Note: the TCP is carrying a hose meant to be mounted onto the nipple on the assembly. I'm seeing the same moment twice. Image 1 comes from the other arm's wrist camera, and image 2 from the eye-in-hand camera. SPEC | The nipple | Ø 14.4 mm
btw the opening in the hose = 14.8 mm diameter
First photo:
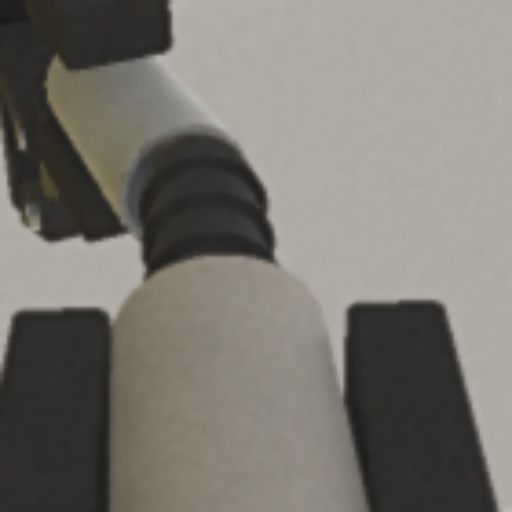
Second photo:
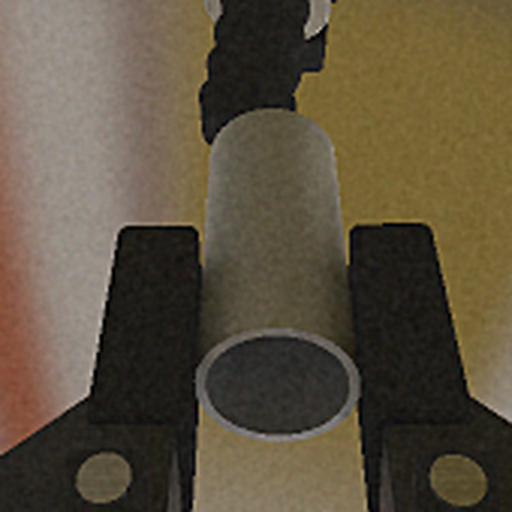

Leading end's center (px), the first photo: [185, 189]
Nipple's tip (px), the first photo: [200, 176]
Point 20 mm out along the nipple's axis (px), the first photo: [189, 84]
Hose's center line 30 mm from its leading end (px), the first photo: [115, 97]
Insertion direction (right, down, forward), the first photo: [0.05, 0.44, -0.90]
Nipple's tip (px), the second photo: [241, 137]
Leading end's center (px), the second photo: [272, 158]
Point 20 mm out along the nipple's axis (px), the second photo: [218, 266]
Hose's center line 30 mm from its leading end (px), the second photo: [276, 333]
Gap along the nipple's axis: 4.2 mm
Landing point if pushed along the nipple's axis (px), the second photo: [276, 133]
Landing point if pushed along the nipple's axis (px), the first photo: [187, 211]
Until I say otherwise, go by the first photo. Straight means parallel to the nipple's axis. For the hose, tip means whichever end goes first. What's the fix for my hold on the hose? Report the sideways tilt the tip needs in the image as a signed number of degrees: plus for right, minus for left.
-17.1°
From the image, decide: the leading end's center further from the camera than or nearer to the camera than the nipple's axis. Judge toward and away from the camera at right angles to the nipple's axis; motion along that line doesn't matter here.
Further
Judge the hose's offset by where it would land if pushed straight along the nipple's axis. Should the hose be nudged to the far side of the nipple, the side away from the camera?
No
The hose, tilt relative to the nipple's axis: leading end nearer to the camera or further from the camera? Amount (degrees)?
Nearer, 7.9 degrees
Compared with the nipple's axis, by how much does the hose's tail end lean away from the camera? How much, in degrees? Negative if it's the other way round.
7.9
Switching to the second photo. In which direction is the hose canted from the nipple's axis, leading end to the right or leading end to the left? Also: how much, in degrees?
Left, 5.9 degrees
